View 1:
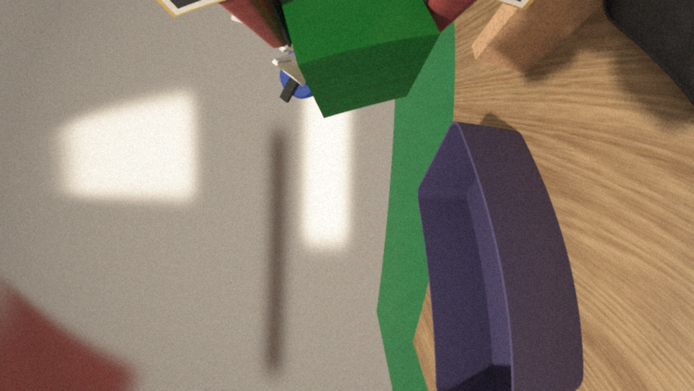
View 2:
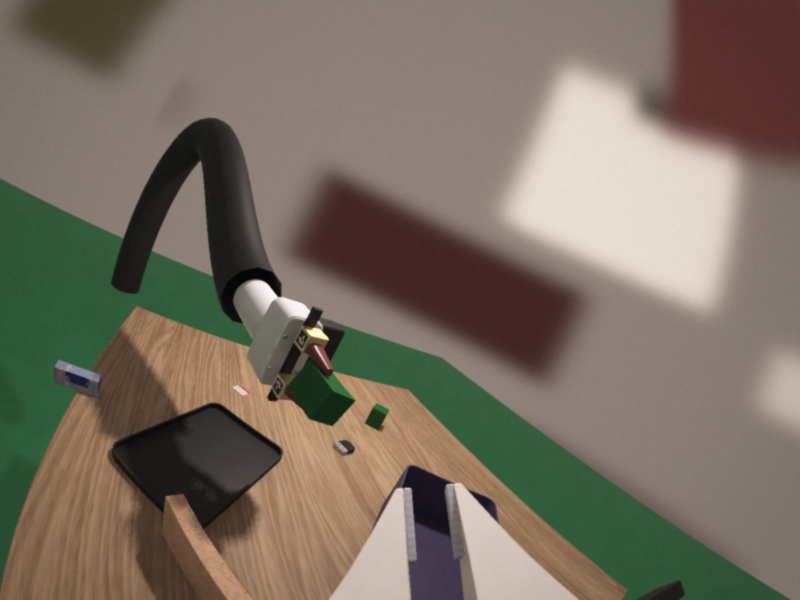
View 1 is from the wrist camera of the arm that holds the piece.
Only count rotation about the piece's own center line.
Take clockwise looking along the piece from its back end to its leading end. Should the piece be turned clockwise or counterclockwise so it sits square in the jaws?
Clockwise
